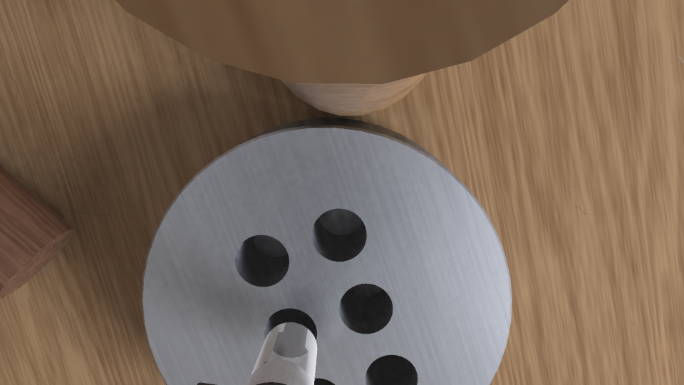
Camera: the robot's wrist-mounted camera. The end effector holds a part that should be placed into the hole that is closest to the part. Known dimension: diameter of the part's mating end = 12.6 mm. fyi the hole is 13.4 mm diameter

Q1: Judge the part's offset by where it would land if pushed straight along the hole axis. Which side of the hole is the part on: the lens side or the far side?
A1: the lens side
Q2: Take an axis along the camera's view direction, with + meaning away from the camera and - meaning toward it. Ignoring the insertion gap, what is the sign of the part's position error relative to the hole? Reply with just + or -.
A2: -
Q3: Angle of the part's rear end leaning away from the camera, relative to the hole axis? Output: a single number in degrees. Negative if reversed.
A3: -9.0
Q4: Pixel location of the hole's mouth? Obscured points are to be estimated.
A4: [290, 333]
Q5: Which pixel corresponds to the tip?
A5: [290, 347]
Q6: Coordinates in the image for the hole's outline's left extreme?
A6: [264, 327]
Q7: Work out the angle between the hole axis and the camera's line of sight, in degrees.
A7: 26.1°
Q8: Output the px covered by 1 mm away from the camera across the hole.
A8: 3.7
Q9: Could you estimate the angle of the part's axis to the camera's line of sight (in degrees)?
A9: 18.4°
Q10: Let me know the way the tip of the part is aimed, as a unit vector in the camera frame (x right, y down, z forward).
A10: [-0.01, -0.04, 1.00]
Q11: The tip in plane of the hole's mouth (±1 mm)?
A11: no
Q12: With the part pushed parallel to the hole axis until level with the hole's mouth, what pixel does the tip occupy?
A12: [294, 331]
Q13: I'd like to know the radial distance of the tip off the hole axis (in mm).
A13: 1.1 mm
